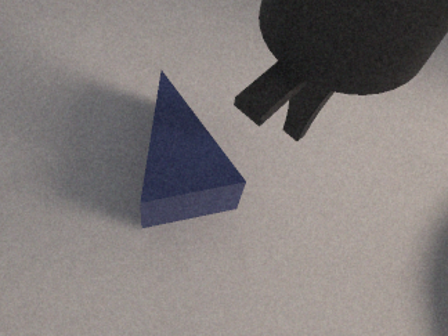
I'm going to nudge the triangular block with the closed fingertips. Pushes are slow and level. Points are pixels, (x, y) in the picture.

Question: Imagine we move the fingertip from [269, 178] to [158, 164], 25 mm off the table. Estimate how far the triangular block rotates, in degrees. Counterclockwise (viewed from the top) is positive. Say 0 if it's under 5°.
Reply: -42
